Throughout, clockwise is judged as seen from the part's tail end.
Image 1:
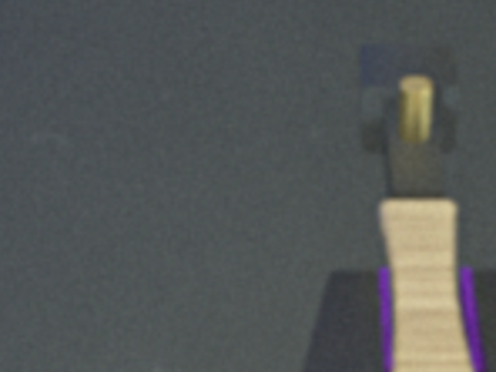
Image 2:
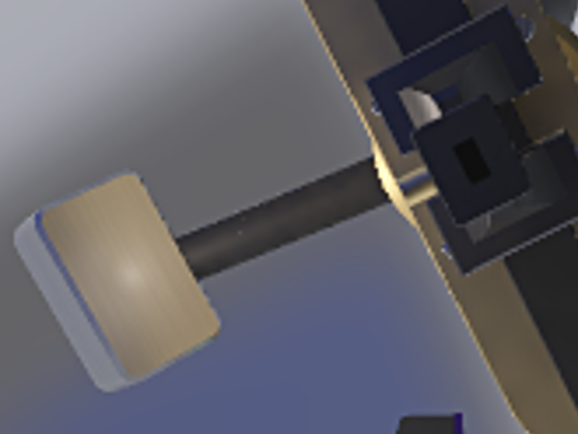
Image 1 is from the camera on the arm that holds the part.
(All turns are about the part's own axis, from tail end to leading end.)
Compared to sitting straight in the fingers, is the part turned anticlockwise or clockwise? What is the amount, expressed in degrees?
0°
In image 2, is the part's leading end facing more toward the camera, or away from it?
toward
